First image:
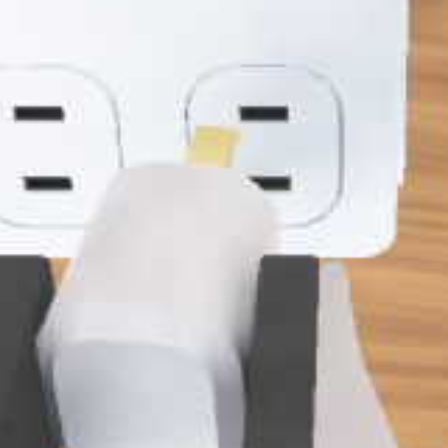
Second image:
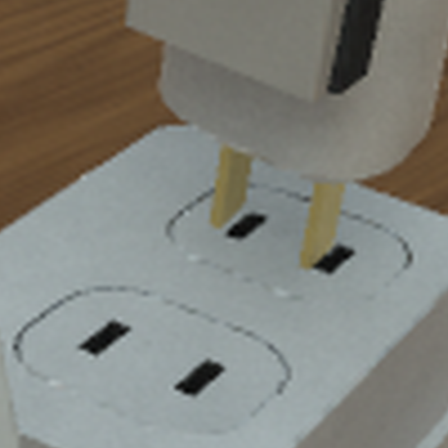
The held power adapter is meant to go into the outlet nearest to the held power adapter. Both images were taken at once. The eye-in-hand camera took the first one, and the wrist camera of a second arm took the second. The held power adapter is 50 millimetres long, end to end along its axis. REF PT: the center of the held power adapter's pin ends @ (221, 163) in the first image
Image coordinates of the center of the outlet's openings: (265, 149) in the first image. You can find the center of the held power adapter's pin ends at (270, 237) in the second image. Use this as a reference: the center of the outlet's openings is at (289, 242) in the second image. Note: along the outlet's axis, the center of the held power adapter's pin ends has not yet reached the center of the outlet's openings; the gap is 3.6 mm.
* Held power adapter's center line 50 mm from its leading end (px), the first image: (137, 415)
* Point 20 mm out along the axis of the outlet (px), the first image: (256, 225)
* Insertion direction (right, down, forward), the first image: [-0.02, -0.48, 0.88]
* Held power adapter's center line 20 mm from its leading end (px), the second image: (294, 103)
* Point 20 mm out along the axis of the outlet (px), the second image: (311, 101)
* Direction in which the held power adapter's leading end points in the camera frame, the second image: [-0.08, 0.84, 0.53]
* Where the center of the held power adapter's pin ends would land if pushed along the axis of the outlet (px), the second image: (266, 262)
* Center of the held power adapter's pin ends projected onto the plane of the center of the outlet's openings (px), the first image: (223, 150)
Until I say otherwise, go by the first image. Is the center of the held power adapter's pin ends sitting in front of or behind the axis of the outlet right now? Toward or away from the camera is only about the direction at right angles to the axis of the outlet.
Behind
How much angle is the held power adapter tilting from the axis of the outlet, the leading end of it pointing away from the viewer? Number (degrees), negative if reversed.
-5
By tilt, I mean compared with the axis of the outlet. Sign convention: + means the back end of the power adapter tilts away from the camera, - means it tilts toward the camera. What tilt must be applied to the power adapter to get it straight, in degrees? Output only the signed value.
-5
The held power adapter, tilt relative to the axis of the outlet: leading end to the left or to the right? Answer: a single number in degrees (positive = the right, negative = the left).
6
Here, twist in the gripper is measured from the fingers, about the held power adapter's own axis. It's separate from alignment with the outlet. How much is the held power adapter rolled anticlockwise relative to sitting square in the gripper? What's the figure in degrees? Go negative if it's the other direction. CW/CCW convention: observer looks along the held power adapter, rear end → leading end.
0
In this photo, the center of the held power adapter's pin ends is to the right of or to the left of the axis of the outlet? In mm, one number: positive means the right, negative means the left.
-6.3
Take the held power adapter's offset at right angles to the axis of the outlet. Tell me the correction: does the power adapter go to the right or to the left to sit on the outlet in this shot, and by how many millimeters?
To the right, 6.3 millimeters
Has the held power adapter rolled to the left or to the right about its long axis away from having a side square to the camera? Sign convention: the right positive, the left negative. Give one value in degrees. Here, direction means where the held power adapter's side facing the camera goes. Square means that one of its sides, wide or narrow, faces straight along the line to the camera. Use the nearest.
-18
